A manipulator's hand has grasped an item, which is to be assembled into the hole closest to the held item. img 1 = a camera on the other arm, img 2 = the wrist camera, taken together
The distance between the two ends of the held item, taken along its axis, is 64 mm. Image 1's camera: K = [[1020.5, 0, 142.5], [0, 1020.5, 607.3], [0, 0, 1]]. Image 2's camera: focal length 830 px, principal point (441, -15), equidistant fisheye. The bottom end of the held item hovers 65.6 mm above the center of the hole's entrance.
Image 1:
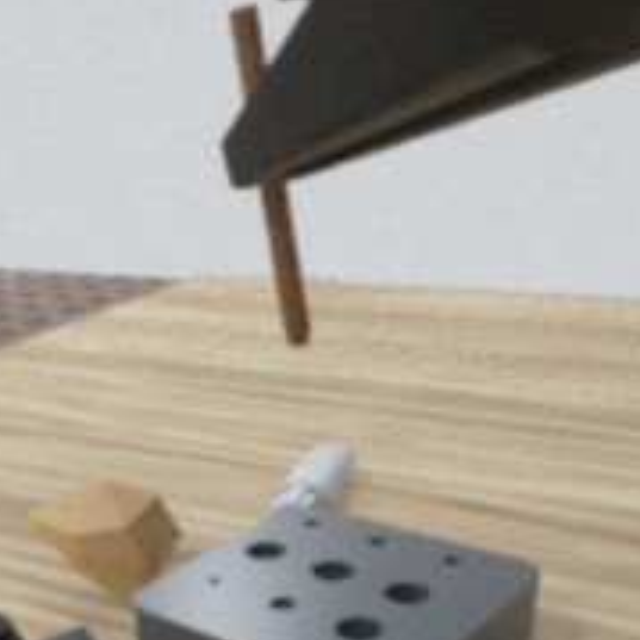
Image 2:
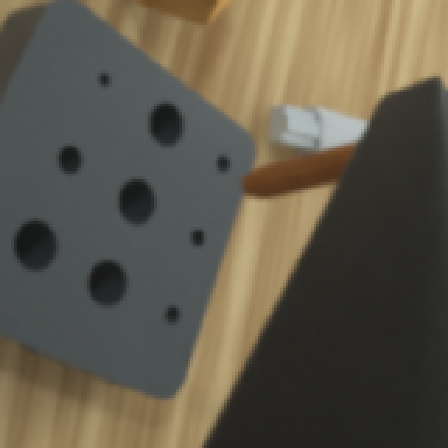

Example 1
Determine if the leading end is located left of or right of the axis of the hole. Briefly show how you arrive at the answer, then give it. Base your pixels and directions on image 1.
Leading end at (300, 345), hole at (282, 603)
Gap along the axis ≈ 65.6 mm
Pushed straight in, it lands at (301, 614)
Its miss has a component of 18.7 px right
Scale that way ≈ 4.1 px/mm
Offset = 18.7 / 4.1 = 4.6 mm
=> Right
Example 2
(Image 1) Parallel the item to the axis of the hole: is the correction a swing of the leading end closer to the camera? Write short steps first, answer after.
If it were straight, the item would be seen about 75° from end-on
It's seen about 80° from end-on
Its rear end leans 80 - 75 = 5° farther from the camera, so its leading end points closer to the camera
=> No
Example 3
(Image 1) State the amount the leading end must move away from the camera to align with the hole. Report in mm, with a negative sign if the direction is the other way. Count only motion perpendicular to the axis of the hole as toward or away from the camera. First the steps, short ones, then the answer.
Image 1: leading end at (300, 345), hole at (282, 603)
Image 2: leading end at (249, 186), hole at (70, 160)
Let g be the gap along the axis, d the offset away from image 1's camera, and s the offset to the right in image 1
s ≈ 4.6 mm
In image 1 it looks 54.9 mm out along the axis: 0.88 g + 0.48 d = 54.9
In image 2 it looks 30.4 mm out along the axis: 0.53 g + 0.84 d + 0.11 s = 30.4
Solving: g = 65.5 mm, d = -5.8 mm
=> 5.8
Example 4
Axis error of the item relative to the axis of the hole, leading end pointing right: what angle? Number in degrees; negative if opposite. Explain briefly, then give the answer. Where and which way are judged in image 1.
Leading end at (300, 345)
50 mm back along its center line: (256, 90)
If it were straight, that would be at (298, 82)
The difference has a component of 42.5 px left
At about 5.27 px/mm, that's 42.5 / 5.27 = 8.1 mm
Its rear end leans asin(8.1 / 50) = 9° that way, so its leading end points right
=> 9
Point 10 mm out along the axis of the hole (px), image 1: (282, 567)
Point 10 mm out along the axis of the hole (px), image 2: (93, 159)
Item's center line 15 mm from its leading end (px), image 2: (315, 170)
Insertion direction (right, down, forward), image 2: [-0.84, 0.16, 0.52]
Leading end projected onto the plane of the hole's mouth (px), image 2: (53, 183)
